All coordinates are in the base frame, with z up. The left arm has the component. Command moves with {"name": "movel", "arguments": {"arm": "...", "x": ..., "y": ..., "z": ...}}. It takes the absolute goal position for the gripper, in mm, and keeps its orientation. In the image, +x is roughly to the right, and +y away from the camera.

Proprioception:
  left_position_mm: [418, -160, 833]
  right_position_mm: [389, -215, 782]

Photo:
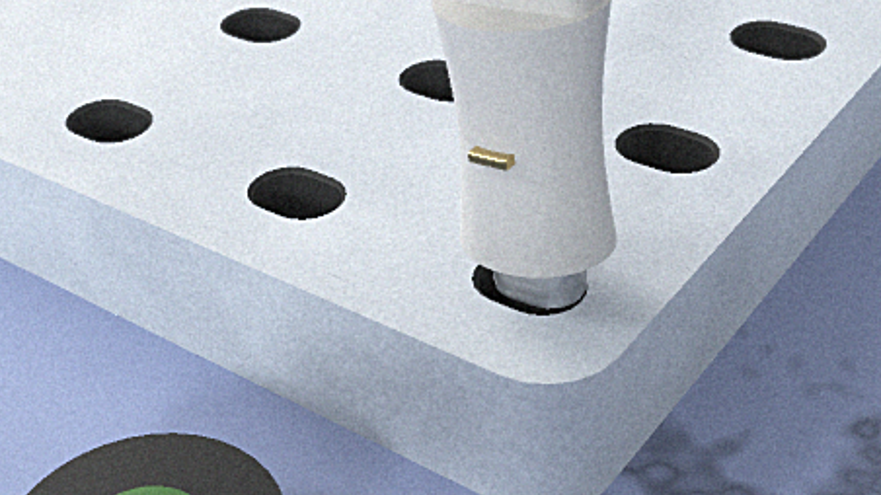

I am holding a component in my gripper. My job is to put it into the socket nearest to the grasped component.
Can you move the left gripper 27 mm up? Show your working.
Now at [418, -160, 833]
Move by [0, 0, 27]
x: 418 + 0 = 418
y: -160 + 0 = -160
z: 833 + 27 = 860
Answer: {"name": "movel", "arguments": {"arm": "left", "x": 418, "y": -160, "z": 860}}
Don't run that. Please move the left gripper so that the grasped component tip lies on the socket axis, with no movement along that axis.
{"name": "movel", "arguments": {"arm": "left", "x": 417, "y": -158, "z": 833}}
